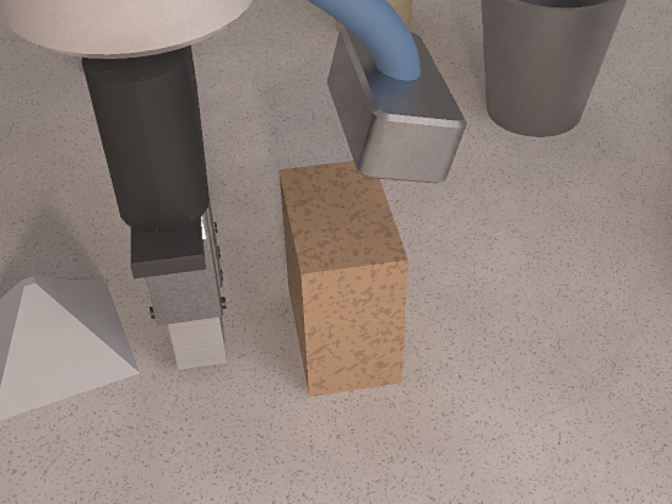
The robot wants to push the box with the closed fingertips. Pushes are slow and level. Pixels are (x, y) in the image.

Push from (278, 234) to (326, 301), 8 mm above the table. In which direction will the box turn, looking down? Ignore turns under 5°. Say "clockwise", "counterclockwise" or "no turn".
no turn

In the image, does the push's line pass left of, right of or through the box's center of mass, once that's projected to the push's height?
Through it

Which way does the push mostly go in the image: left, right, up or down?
down
